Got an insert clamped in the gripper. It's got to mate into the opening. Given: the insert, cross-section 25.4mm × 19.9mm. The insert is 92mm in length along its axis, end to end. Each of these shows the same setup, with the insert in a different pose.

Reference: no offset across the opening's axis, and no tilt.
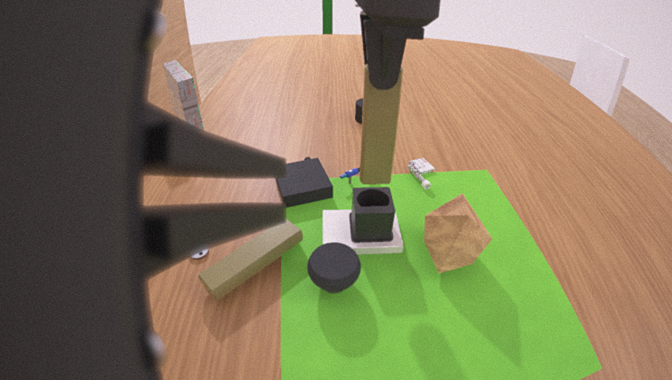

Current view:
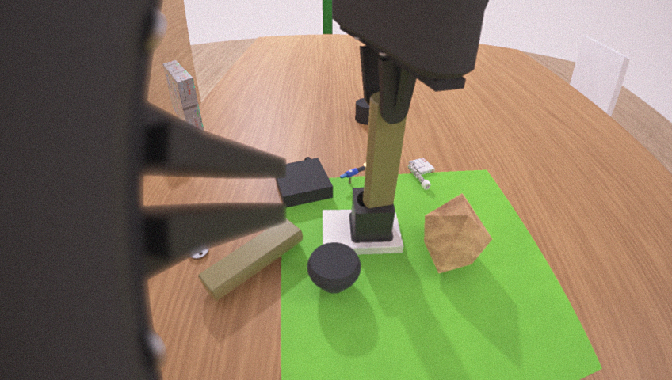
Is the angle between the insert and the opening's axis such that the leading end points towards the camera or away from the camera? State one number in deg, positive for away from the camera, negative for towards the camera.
+2.5
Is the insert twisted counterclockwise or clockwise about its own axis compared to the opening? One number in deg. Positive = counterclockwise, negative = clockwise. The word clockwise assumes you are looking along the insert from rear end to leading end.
+11.1
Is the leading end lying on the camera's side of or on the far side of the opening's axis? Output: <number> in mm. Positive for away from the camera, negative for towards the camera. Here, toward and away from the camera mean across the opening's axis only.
-3.3
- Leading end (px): (378, 201)
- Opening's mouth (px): (373, 199)

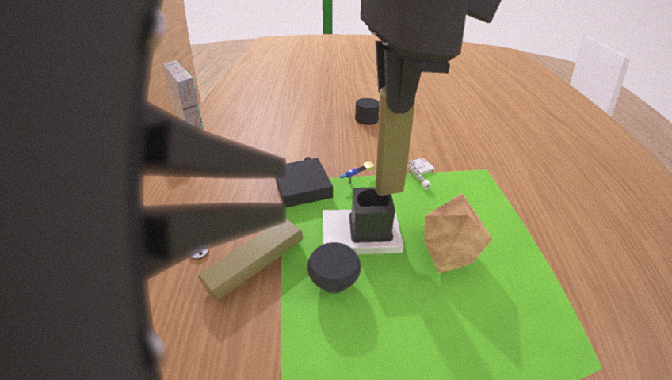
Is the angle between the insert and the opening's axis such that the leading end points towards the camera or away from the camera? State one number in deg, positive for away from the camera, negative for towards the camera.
+3.6
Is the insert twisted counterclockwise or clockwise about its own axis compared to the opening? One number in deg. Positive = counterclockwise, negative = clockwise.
+8.3
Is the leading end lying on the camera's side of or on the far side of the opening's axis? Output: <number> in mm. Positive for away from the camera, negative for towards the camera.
+14.9
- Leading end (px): (389, 189)
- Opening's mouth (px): (373, 199)
